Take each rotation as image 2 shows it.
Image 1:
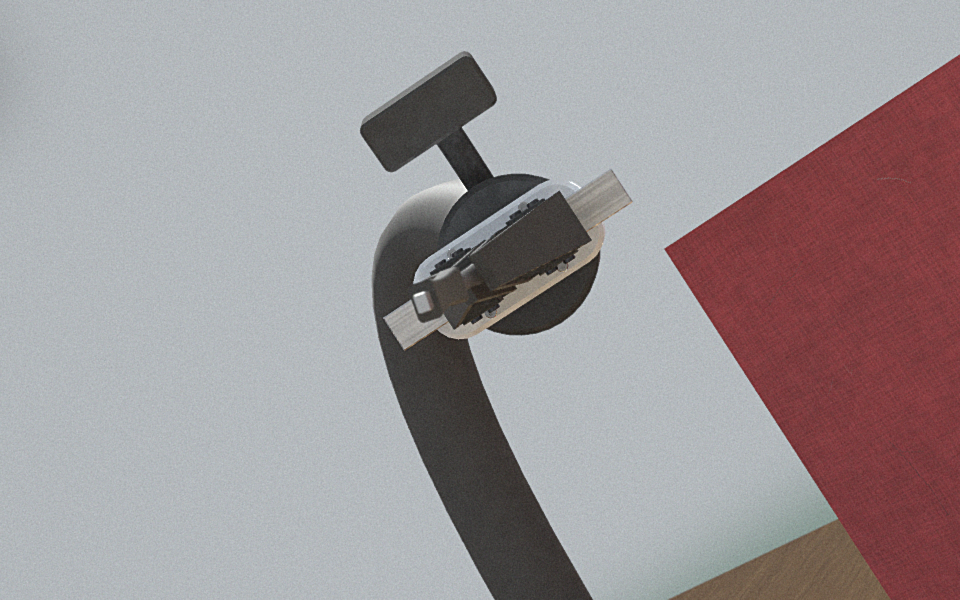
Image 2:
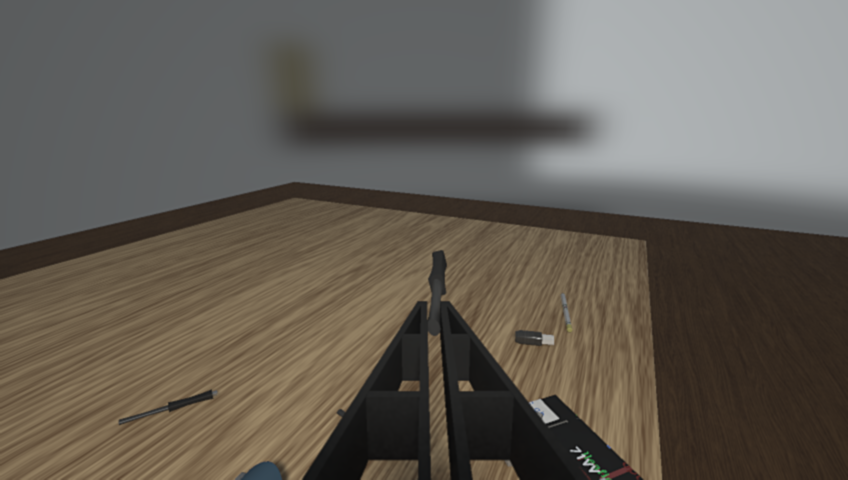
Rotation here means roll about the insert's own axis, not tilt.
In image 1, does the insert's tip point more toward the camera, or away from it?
toward

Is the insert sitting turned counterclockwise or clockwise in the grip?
counterclockwise
